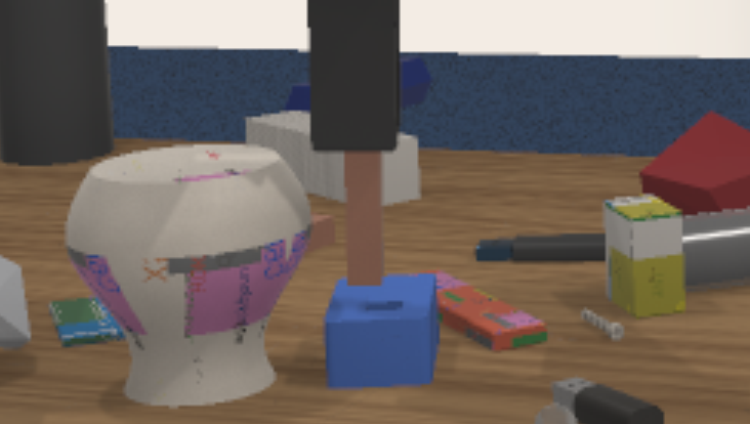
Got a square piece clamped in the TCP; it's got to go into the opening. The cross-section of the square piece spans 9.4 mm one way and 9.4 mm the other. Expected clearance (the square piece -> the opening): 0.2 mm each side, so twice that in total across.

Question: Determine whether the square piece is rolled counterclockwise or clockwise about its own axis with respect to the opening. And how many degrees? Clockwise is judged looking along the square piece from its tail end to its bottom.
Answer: Unclear from this view: probably between 10° clockwise and 32° counterclockwise. I'd look again from closer, or from another side.
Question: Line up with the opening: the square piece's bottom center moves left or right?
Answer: right
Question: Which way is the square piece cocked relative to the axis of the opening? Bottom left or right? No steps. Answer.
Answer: left
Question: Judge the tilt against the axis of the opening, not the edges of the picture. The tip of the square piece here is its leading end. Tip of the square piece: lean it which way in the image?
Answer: Right
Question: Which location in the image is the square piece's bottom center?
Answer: (365, 278)
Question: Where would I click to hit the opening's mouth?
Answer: (384, 305)
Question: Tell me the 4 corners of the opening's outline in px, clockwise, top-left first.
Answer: (367, 301), (403, 299), (400, 308), (364, 310)
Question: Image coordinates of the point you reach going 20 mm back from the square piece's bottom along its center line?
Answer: (364, 210)
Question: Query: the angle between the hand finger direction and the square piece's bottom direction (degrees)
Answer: 0
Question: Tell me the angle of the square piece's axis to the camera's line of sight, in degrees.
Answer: 66
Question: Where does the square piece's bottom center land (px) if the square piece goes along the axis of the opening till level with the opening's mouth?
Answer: (367, 305)
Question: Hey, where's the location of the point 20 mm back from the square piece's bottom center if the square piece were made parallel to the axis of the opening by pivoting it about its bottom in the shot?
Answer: (361, 207)
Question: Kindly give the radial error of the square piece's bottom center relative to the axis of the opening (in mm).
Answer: 4.7
